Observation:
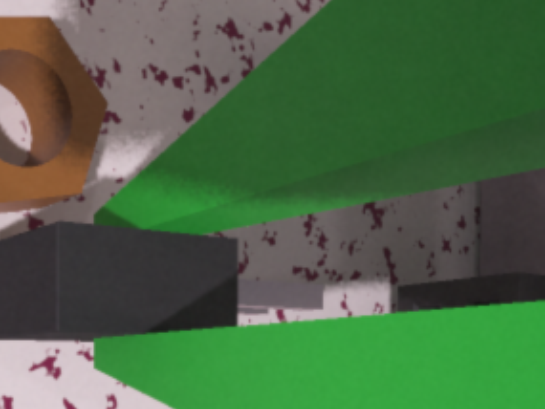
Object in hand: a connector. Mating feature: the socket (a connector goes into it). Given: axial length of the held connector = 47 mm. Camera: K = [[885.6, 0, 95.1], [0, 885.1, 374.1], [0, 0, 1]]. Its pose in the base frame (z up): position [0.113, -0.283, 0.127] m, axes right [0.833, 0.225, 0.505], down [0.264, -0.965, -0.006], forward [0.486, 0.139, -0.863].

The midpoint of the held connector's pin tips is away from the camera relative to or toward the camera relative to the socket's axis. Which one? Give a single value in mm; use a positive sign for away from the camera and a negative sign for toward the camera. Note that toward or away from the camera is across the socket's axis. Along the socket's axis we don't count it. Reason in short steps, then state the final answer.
Tip at (286, 300), socket at (453, 316)
Gap along the axis ≈ 41.5 mm
Pushed straight in, it lands at (461, 315)
Its miss has a component of 7.2 px toward the camera
Scale that way ≈ 4.74 px/mm
Offset = 7.2 / 4.74 = 1.5 mm
Final answer: -1.5
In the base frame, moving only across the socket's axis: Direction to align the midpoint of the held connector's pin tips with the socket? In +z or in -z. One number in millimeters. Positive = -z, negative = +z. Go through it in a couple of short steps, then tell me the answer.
Move down in the image ≈ 0.3 mm, along [0.24, -0.96, -0.13]
Move away from the camera ≈ 1.5 mm, along [-0.03, 0.13, -0.99]
z: 0.3 × -0.13 + 1.5 × -0.99 = -1.5 mm
Final answer: 1.5
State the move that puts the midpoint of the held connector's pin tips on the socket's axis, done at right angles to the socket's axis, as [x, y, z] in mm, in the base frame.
[0.0, 0.0, -1.5]
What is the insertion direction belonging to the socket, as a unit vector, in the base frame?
[0.97, 0.24, 0.00]
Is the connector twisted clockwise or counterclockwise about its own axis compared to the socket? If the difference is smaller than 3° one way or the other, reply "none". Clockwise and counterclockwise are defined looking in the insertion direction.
none
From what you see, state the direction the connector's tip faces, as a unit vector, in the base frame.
[0.96, 0.26, 0.00]
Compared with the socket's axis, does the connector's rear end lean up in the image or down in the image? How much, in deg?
down, 1°
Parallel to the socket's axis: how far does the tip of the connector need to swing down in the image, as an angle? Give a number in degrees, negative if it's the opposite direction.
1
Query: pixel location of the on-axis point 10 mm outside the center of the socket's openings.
(416, 313)
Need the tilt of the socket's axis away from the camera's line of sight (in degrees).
38°
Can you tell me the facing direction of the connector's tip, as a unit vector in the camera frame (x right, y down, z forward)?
[0.86, 0.00, 0.50]
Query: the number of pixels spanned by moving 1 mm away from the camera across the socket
4.7
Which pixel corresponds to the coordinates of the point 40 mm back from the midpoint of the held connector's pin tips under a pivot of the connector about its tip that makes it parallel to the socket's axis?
(59, 281)
